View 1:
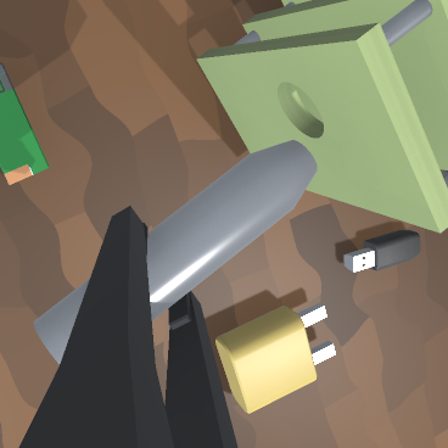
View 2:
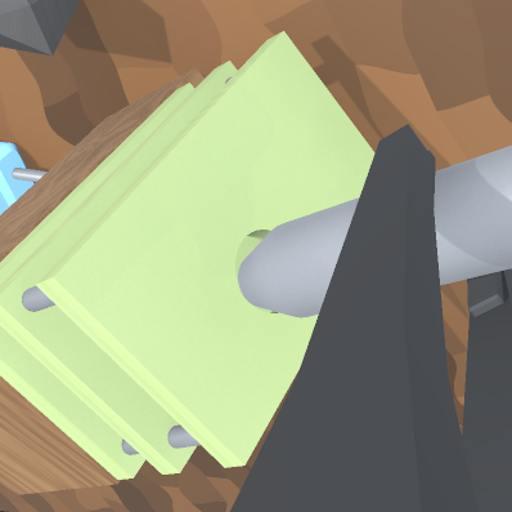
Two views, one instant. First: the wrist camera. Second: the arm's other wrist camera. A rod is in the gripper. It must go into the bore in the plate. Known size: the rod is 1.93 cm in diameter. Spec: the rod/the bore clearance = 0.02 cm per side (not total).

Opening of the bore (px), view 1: x=300, y=110
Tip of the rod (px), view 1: x=302, y=156
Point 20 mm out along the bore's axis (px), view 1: x=247, y=151
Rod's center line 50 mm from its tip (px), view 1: x=160, y=268
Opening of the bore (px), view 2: x=269, y=271
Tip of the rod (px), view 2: x=259, y=280
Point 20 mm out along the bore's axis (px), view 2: x=330, y=252
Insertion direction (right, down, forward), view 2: [-0.77, 0.26, 0.57]
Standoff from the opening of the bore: 11.6 mm
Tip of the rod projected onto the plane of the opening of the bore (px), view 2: x=224, y=291
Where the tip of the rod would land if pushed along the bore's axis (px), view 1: x=334, y=131
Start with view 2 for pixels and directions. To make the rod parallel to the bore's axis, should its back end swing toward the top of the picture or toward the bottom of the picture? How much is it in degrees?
Up, 1°
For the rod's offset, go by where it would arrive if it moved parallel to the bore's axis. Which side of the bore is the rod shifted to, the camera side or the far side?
The camera side, 14.1 mm.
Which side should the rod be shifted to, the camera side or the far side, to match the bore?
The far side, 14.1 mm.
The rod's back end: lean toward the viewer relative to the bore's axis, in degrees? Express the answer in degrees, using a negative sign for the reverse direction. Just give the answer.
+1
